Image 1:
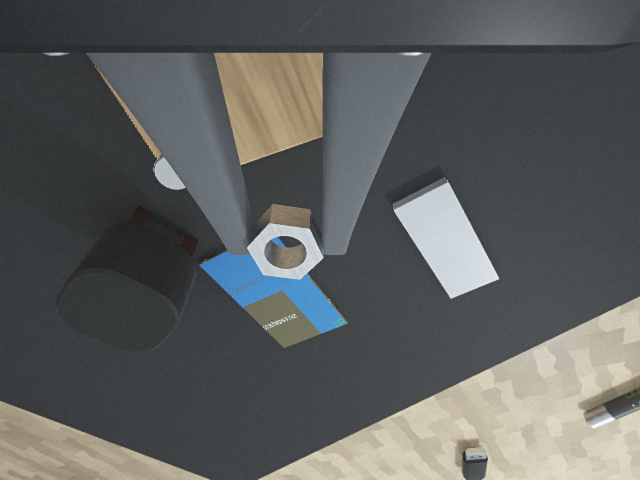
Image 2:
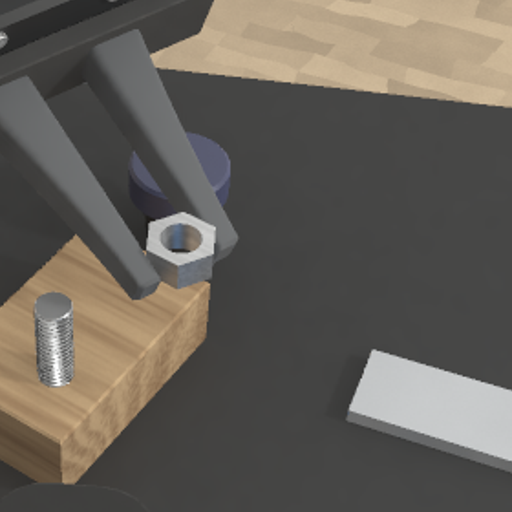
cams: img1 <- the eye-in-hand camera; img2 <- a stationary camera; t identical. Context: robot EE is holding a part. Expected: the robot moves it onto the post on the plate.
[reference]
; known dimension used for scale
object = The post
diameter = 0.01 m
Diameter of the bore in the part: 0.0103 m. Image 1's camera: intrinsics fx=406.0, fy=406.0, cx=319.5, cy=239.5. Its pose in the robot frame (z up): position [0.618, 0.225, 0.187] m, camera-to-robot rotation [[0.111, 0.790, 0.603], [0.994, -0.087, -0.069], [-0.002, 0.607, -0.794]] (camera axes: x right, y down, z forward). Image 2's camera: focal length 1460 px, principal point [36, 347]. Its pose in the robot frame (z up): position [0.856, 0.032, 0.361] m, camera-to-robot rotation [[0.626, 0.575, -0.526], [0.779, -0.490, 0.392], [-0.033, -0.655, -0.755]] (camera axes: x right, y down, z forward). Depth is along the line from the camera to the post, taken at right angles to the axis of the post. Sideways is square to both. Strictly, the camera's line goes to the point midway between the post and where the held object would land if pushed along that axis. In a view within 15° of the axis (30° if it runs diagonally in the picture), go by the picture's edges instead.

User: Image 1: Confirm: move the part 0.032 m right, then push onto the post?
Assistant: No. That move goes the wrong way. Move the part 0.032 m left. Then guide it straight on.
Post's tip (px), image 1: [172, 173]
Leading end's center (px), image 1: [287, 232]
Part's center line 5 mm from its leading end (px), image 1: [286, 244]
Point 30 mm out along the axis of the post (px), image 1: [128, 247]
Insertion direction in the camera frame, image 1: [0.00, -0.61, 0.79]
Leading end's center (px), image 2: [179, 263]
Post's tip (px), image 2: [53, 305]
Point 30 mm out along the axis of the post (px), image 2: [50, 217]
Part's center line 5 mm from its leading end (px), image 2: [180, 248]
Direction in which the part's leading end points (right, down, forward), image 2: [0.03, 0.66, 0.75]
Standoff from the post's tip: 0.008 m
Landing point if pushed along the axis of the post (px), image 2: [178, 286]
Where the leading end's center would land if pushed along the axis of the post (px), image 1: [289, 213]
